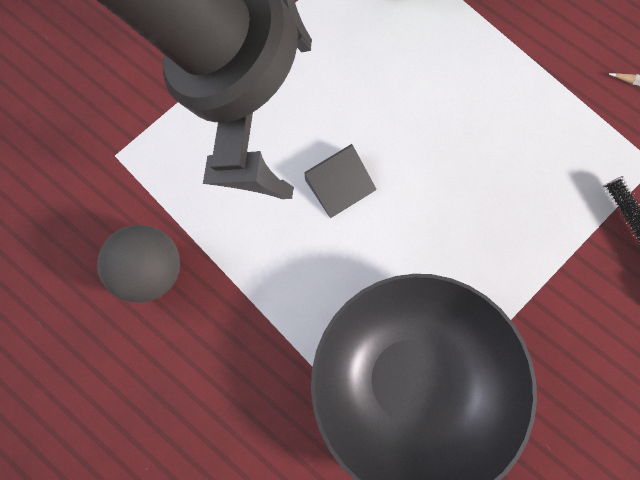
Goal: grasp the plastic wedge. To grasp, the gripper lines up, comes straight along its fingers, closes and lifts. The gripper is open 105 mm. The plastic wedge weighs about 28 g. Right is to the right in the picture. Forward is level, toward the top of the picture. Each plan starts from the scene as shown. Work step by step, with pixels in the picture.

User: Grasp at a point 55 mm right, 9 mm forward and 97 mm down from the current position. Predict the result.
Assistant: Open fingertips: (357, 212) and (368, 103)
Their height above the table: 28 mm
Way in: clear.
Between the pads: nothing. They close 10 mm to the side of it.
Answer: The fingers miss it, and close on air.

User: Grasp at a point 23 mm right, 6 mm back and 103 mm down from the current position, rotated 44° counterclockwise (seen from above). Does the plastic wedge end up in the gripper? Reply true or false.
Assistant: Open fingertips: (293, 131) and (363, 217)
Their height above the table: 22 mm
Way in: clear.
The fingers overlap it by 2 mm from their tips.
They meet a corner or a slope.
That's too steep for friction to hold.
Answer: false
